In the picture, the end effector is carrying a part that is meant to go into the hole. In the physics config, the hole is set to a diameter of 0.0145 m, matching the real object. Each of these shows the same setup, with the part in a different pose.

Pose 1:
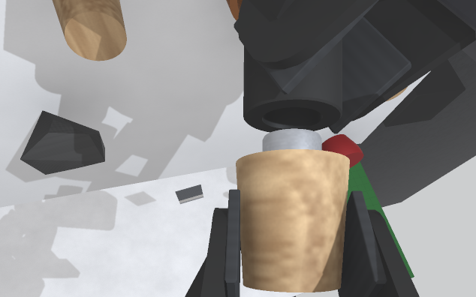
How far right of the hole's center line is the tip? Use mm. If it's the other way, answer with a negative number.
0.0

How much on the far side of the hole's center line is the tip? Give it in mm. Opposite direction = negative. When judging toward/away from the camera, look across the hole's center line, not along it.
0.0

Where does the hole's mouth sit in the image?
(291,119)

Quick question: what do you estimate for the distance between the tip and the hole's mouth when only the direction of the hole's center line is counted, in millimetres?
4.6 mm

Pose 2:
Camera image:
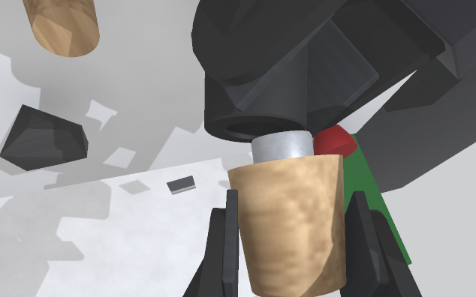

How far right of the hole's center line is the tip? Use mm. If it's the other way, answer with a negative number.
6.0

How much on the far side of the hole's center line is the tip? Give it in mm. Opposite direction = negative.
0.5

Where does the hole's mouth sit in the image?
(255,131)

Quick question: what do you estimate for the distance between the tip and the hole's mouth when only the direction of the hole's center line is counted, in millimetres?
1.2 mm

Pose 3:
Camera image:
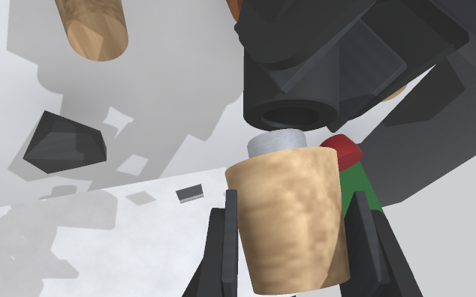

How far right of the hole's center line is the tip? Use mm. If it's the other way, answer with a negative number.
-3.7

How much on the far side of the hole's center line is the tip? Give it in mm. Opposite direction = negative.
-2.3

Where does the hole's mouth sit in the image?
(290,118)

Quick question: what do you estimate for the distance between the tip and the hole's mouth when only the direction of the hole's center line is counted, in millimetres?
5.9 mm

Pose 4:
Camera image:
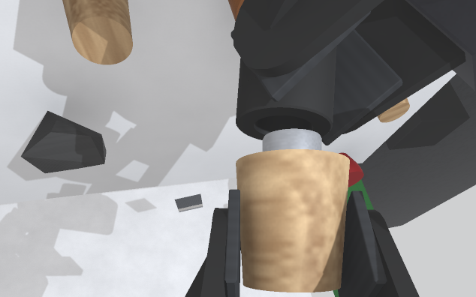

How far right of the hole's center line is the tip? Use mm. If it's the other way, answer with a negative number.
2.2

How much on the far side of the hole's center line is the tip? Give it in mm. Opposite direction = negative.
-1.0

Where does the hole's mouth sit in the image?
(283,127)

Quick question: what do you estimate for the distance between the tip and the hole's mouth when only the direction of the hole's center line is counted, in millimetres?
2.9 mm

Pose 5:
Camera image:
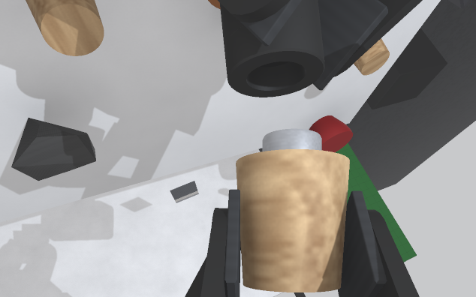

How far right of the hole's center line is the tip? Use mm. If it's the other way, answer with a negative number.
2.3

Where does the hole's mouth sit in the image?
(275,77)

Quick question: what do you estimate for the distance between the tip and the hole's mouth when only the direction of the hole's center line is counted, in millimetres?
15.2 mm
